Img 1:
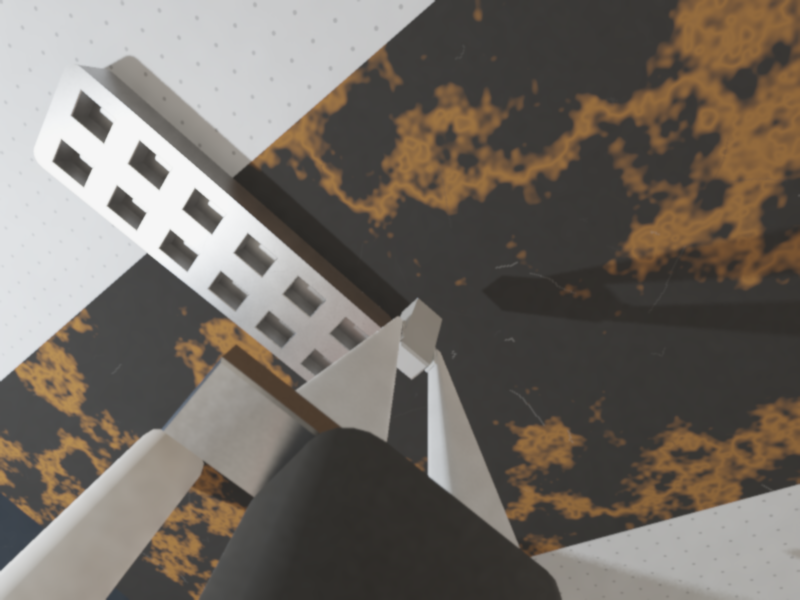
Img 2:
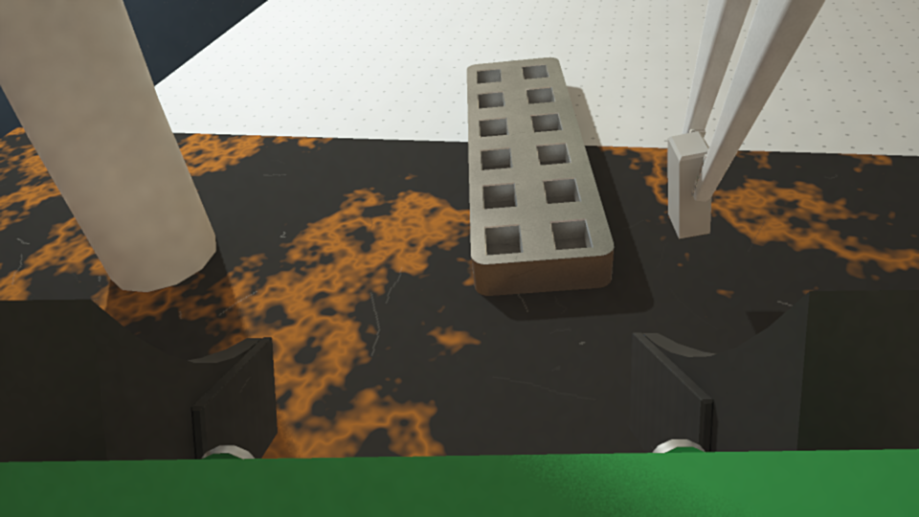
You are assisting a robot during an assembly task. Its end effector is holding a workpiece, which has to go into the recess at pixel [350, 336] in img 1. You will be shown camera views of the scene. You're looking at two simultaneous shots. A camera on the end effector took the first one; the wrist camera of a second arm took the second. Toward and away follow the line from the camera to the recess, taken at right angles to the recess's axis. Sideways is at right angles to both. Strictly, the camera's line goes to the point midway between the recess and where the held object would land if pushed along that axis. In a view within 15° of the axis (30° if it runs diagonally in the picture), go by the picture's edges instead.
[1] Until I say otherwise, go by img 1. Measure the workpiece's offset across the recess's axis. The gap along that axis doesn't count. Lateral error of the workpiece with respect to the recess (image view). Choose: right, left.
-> Right
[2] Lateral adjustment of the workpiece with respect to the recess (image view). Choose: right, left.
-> Left
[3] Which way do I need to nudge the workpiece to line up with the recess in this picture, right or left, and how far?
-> Left, 27.3 mm
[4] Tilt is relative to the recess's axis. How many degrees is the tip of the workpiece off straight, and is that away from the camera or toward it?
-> 7°, toward the camera
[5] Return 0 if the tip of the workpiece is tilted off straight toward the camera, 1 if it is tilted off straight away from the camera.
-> 0
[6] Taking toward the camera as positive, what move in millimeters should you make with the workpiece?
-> -33.3 mm
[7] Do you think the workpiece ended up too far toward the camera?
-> Yes
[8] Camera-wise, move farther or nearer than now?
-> Farther
